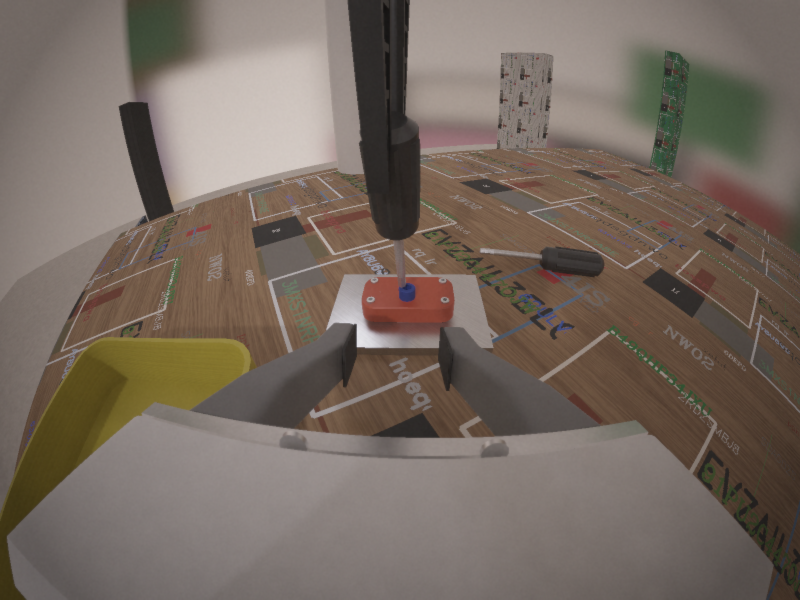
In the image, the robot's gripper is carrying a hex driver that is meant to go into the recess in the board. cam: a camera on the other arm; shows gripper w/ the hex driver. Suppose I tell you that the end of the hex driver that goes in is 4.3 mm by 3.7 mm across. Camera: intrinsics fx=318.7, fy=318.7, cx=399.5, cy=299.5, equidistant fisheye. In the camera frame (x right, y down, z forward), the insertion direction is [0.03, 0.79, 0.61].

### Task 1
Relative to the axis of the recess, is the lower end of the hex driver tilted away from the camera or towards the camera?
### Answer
Away

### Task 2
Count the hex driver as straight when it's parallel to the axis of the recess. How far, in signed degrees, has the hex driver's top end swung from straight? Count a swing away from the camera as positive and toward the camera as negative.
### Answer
-26°

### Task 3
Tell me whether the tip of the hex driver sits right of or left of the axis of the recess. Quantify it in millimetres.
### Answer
Left, 2.5 mm

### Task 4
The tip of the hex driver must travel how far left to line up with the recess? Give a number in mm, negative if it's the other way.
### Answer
-2.5
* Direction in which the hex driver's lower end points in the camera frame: [0.05, 0.44, 0.89]
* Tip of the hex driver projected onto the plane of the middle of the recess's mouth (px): [402, 287]
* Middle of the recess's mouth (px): [407, 287]
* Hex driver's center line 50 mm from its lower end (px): [396, 220]

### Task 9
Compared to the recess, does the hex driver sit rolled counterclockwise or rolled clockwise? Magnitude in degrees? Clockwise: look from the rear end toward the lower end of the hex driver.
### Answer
Hard to tell from this view: somewhere between 45° clockwise and 4° counterclockwise. I'd look again from closer, or from another side.
